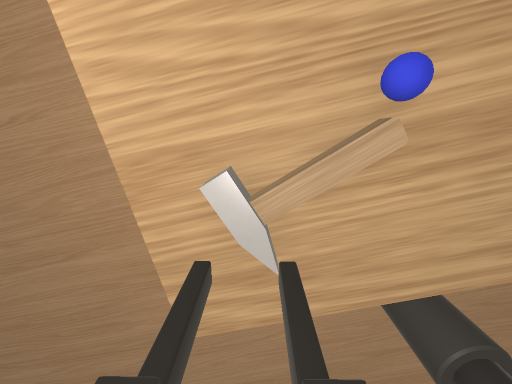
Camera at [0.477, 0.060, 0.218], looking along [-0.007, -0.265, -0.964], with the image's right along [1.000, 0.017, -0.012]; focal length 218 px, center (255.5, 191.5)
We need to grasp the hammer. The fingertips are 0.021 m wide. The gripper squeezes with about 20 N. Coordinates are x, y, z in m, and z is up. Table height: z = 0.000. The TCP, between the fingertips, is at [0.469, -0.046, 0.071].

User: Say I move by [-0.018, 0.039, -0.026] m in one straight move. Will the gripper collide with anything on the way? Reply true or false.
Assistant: false

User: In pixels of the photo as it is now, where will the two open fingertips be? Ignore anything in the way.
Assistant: [194, 212] and [256, 213]

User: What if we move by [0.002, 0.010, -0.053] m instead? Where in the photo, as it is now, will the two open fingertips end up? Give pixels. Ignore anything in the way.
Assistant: [224, 231] and [276, 231]

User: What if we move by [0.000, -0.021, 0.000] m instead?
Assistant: [212, 294] and [277, 295]

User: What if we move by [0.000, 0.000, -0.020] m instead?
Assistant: [216, 258] and [276, 258]

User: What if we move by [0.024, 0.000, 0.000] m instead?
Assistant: [242, 273] and [309, 273]

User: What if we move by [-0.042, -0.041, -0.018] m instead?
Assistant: [171, 298] and [228, 298]

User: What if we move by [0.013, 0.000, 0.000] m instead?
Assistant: [228, 272] and [295, 273]

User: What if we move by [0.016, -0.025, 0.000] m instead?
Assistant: [232, 299] and [297, 300]

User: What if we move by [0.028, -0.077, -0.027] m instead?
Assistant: [248, 323] and [300, 324]
